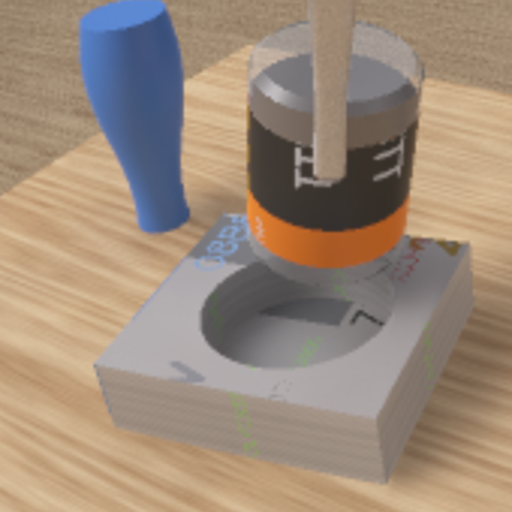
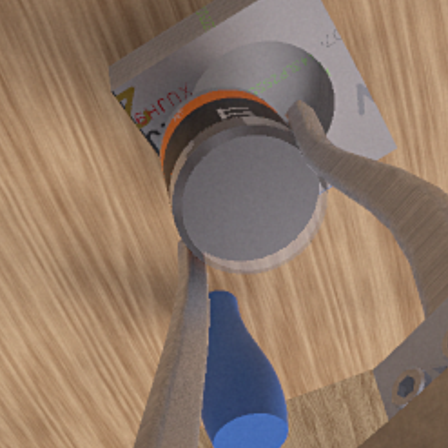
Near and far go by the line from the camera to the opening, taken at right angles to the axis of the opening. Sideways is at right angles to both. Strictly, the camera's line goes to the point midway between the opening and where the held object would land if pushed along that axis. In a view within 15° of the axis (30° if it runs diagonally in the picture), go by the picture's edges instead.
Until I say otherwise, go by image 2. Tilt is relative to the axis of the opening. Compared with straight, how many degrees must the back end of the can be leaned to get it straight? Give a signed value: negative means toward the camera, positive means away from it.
+13°
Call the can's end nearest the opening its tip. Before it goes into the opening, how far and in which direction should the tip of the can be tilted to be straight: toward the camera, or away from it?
13° toward the camera
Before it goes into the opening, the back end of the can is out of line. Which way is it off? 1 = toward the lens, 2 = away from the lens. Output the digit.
1
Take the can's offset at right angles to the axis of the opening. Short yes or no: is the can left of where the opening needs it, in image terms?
Yes
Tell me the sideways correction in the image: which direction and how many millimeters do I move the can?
Right, 15.0 mm
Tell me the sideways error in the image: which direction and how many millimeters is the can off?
Left, 15.0 mm
